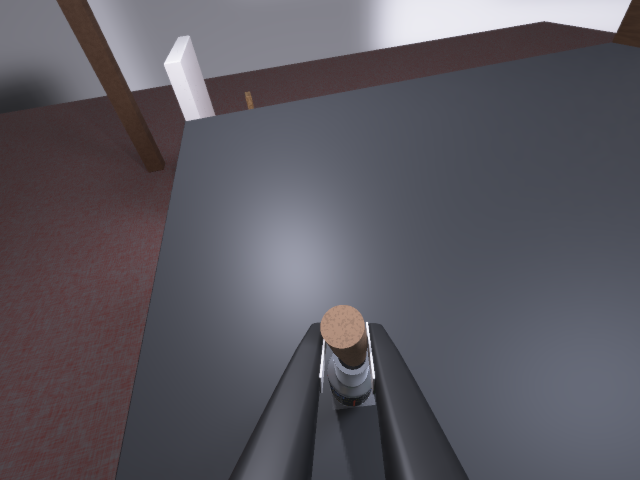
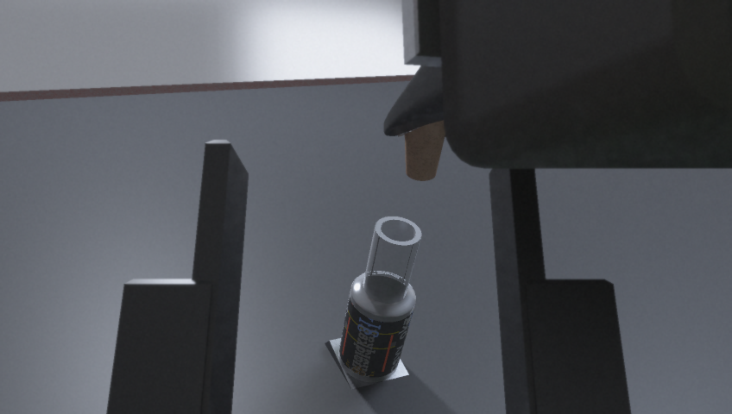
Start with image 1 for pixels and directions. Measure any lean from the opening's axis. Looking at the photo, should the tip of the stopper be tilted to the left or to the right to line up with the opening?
To the left.
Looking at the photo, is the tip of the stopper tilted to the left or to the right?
To the right.
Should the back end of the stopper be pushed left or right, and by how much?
Right, 8°
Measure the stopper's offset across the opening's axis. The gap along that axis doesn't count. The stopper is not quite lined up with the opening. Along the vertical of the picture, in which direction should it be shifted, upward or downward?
Upward
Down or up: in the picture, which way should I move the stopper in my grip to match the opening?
up
